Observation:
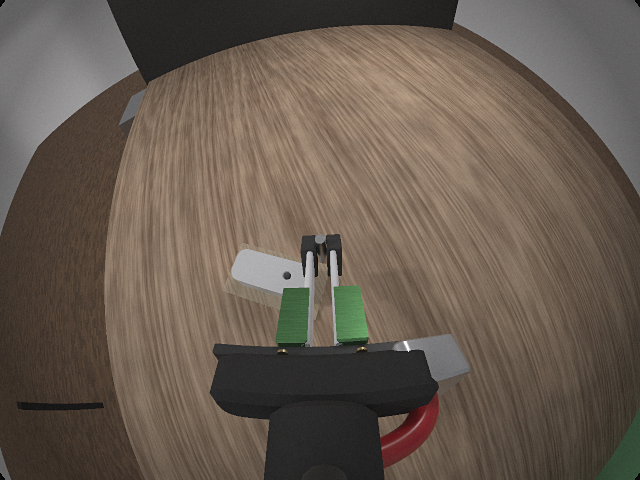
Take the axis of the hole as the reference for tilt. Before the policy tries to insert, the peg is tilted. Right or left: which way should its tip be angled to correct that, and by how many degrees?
Left, 2 degrees
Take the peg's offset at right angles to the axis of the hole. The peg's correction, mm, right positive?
-33.5 mm
